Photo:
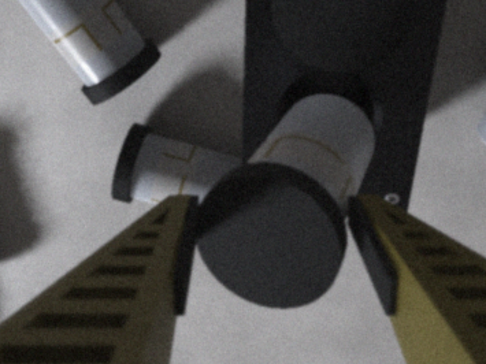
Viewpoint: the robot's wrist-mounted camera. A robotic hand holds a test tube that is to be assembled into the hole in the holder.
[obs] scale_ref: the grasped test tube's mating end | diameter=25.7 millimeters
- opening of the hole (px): [329, 117]
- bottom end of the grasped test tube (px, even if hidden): [328, 137]
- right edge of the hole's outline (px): [375, 119]
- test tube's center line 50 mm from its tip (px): [272, 231]
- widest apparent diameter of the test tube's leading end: 85 px
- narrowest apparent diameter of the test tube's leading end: 75 px
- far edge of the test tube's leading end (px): [325, 174]
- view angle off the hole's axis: 28 deg
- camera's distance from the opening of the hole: 18.5 cm
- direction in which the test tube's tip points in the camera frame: [0.35, -0.38, 0.85]
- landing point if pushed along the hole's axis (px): [329, 117]
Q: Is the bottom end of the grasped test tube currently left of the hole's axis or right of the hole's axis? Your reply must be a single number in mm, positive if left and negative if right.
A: -0.1
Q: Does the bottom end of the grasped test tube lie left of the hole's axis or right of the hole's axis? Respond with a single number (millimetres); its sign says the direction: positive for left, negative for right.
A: -0.1
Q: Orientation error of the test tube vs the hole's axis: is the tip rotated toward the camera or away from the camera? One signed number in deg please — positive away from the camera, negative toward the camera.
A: 5
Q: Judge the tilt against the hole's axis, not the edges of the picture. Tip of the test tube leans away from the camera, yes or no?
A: Yes
